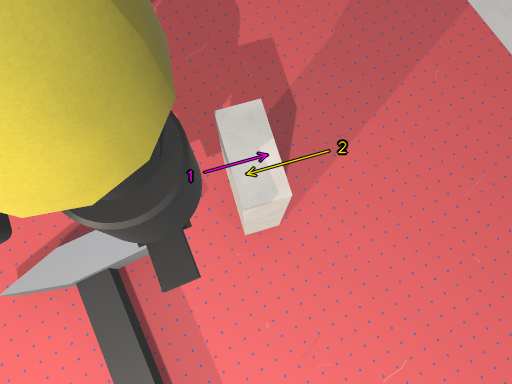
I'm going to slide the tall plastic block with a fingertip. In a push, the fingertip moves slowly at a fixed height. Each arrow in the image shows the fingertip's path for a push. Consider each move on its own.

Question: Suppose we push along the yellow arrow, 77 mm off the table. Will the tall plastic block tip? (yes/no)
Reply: yes

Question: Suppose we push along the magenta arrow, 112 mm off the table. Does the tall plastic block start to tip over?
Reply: Yes.
